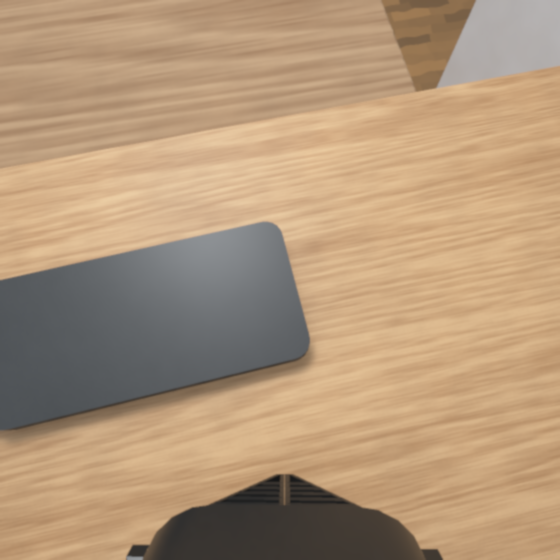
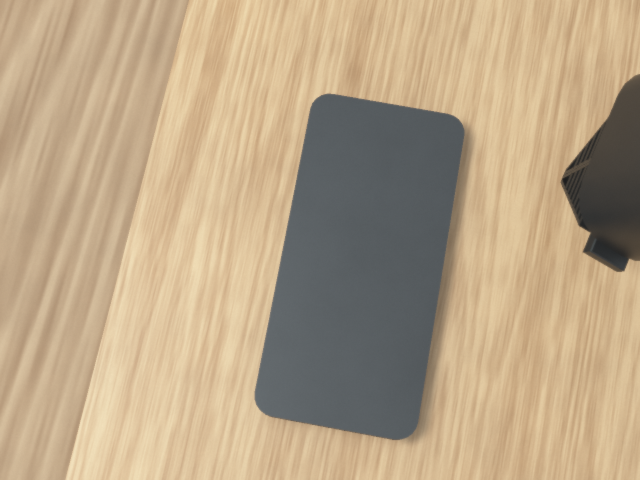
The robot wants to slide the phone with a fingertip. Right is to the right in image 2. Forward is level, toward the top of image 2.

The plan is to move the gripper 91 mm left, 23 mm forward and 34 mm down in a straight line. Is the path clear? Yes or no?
No
